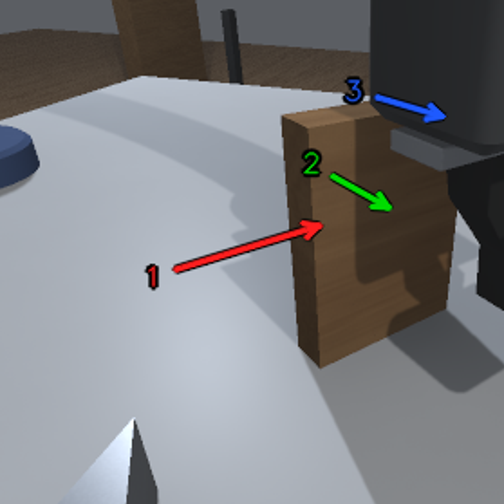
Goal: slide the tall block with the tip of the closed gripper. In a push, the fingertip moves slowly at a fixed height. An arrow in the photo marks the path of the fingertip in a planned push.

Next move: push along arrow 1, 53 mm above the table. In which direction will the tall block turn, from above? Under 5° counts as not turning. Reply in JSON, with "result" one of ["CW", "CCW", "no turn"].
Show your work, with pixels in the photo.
The push goes from (176, 269) to (318, 226).
In the photo, it goes mostly right.
The center of mass is at (379, 229). Projected to the push's height, it's at (379, 207).
The push's line passes through the center of mass.
Pushing right, through the center of mass, slides it with almost no turn.
Answer: {"result": "no turn"}
